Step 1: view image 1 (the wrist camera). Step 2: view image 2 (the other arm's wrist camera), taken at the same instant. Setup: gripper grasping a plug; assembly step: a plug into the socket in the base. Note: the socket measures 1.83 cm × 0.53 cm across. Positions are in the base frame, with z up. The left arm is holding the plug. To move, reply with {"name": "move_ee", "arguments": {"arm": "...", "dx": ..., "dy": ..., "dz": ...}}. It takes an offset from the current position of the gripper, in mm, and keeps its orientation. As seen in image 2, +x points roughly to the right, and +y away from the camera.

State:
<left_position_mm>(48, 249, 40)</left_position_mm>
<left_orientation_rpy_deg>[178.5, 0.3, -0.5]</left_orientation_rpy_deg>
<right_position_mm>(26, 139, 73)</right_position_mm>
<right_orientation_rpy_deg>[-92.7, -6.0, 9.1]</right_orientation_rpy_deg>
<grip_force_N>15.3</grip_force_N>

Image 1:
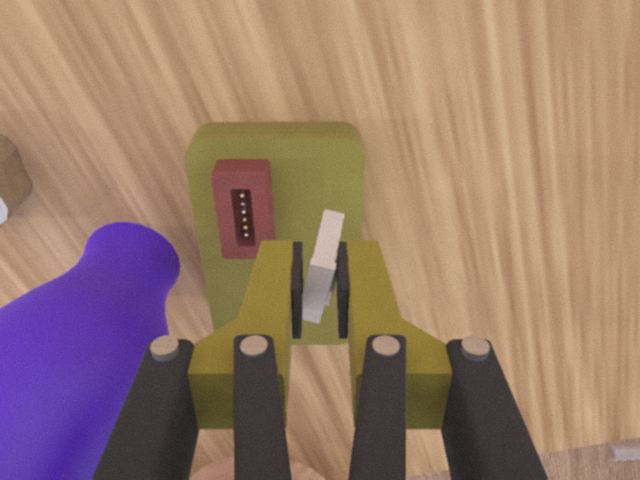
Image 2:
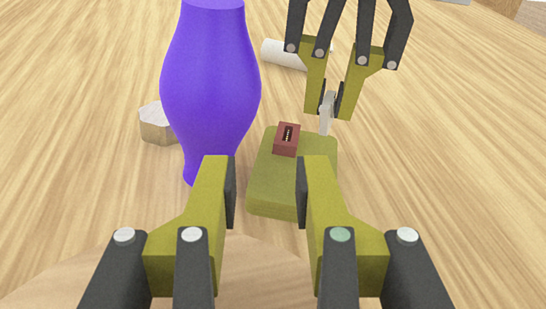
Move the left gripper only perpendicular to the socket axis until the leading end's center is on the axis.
{"name": "move_ee", "arguments": {"arm": "left", "dx": -23, "dy": 0, "dz": 0}}
